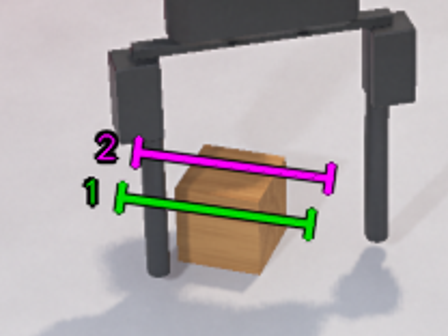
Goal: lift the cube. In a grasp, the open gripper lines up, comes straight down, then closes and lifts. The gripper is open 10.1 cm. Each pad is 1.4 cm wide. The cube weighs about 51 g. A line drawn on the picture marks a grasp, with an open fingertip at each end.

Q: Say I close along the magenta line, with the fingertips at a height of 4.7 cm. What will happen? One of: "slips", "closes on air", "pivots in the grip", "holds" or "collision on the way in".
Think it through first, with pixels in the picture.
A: Open fingertips: [137, 152] and [329, 178]
Way in: clear.
Between the pads: nothing. They close 0.3 cm short of it.
Answer: closes on air
